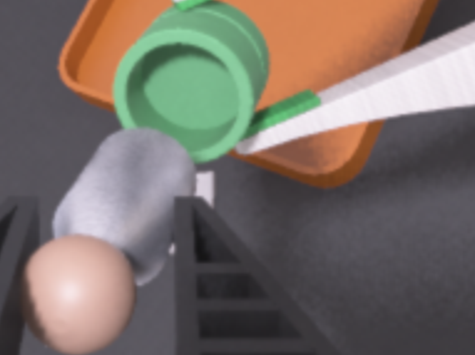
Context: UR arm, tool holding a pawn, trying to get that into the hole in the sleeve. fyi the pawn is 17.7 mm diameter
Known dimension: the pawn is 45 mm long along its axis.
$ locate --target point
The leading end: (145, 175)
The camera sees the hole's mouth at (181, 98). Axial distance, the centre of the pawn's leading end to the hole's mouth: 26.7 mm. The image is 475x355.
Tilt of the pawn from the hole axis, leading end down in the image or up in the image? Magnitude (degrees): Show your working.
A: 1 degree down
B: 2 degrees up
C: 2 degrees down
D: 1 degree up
Leading end at (145, 175)
30 mm back along its center line: (92, 267)
If it were straight, that would be at (92, 262)
The difference has a component of 5.8 px down in the image
At about 6.36 px/mm, that's 5.8 / 6.36 = 0.9 mm
Its tail end leans asin(0.9 / 30) = 2° that way, so its leading end points up in the image
=> B
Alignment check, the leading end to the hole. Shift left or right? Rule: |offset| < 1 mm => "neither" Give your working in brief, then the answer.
Leading end at (145, 175), hole at (181, 98)
Gap along the axis ≈ 26.7 mm
Pushed straight in, it lands at (180, 117)
Its miss has a component of 1.3 px left
Scale that way ≈ 5.26 px/mm
Offset = 1.3 / 5.26 = 0.2 mm
=> neither
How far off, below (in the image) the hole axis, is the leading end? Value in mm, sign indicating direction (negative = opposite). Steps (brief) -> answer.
Leading end at (145, 175), hole at (181, 98)
Gap along the axis ≈ 26.7 mm
Pushed straight in, it lands at (180, 117)
Its miss has a component of 19.5 px down in the image
Scale that way ≈ 5.01 px/mm
Offset = 19.5 / 5.01 = 3.9 mm
=> 3.9
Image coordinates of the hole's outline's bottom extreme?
(181, 152)
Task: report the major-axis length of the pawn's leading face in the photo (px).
101 px
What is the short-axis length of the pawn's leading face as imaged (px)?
88 px
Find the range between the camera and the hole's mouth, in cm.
20.9 cm
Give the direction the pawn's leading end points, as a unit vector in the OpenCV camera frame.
[0.22, -0.33, 0.92]
